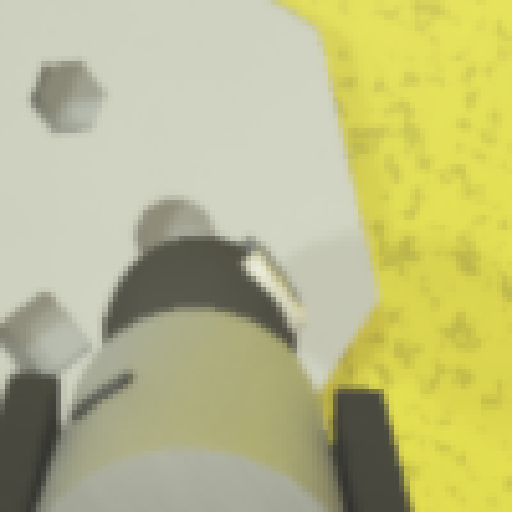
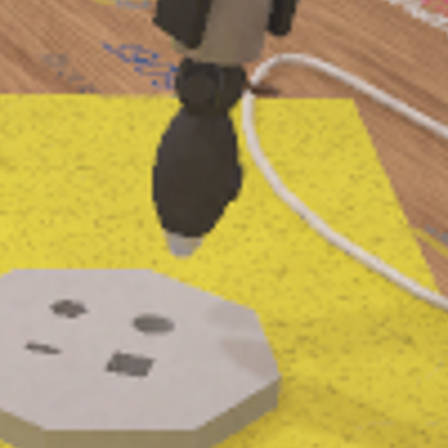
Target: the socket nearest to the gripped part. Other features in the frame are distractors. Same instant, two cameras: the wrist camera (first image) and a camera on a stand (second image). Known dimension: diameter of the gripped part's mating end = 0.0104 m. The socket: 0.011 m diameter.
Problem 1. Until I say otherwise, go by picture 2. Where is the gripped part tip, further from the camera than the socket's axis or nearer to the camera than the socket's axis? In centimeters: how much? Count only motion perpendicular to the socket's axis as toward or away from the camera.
further, 0.19 cm
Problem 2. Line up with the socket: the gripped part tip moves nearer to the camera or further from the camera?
nearer
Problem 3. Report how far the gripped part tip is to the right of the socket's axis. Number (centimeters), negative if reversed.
0.52
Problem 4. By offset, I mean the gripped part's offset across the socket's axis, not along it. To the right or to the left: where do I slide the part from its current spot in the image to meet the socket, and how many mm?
To the left, 5.2 mm
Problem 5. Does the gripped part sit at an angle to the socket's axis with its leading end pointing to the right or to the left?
left
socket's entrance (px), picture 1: (175, 239)
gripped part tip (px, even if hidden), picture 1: (202, 287)
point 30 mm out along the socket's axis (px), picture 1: (151, 289)
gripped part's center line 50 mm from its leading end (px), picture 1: (196, 416)
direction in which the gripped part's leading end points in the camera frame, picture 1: [-0.03, -0.38, 0.93]
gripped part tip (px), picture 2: (181, 253)
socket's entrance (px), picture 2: (153, 324)
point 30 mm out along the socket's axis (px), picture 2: (164, 220)
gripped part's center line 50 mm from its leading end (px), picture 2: (212, 67)
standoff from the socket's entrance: 2.01 cm
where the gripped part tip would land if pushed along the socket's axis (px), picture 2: (173, 322)
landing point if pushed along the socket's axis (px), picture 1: (213, 254)
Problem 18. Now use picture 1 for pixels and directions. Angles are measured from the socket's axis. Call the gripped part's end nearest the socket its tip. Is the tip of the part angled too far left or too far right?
Too far left
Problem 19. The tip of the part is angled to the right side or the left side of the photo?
It is angled to the left side.
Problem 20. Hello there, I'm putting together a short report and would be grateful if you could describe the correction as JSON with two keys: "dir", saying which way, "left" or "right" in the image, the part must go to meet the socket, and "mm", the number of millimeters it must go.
{"dir": "left", "mm": 5.2}
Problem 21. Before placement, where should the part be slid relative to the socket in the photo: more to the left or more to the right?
It should be slid more to the left.
